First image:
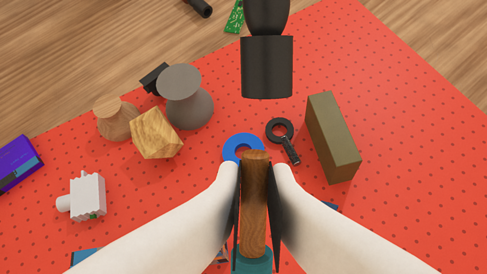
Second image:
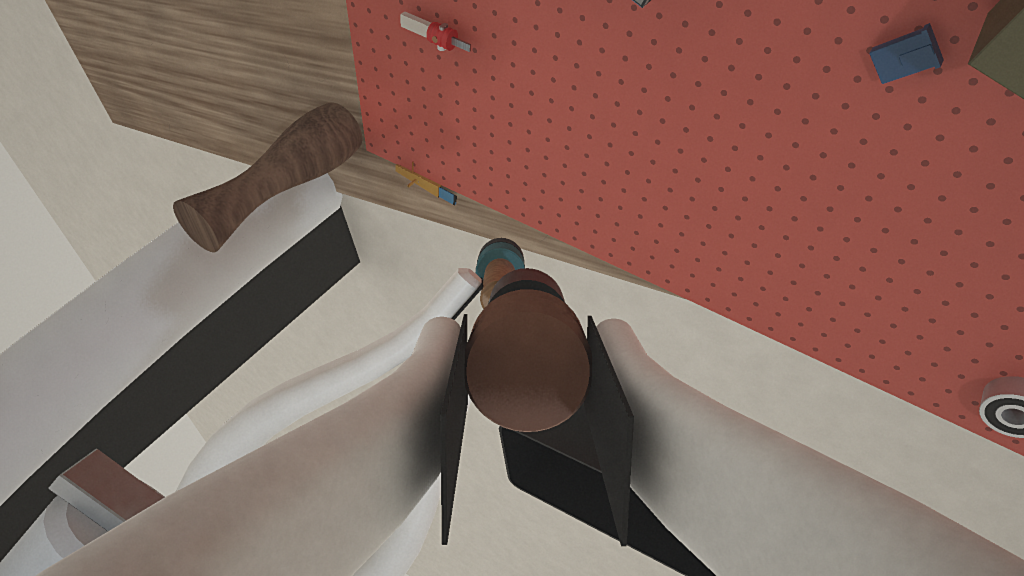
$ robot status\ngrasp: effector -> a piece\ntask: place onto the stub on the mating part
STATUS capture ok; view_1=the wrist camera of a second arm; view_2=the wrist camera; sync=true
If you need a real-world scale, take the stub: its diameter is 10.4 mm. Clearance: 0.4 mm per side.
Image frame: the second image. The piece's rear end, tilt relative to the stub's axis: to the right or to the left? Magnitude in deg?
1° left

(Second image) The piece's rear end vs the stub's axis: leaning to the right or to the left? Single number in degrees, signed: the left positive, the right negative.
1

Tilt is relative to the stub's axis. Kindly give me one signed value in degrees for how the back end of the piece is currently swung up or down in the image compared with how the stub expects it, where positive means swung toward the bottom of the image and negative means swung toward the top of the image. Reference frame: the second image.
-3°

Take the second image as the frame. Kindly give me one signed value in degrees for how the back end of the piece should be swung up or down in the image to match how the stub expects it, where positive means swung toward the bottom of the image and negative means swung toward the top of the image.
+3°

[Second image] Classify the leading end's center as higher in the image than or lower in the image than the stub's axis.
Higher

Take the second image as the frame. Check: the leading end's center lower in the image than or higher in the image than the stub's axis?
Higher
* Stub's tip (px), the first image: [255, 152]
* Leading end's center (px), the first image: [266, 95]
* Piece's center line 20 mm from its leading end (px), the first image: [266, 39]
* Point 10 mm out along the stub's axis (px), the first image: [256, 126]
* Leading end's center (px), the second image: [526, 305]
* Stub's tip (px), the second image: [498, 299]
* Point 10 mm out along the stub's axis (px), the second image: [497, 307]
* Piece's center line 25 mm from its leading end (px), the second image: [527, 325]
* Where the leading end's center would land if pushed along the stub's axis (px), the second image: [524, 289]
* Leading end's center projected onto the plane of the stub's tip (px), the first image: [264, 147]

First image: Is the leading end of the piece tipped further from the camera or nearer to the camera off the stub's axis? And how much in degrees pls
1° nearer
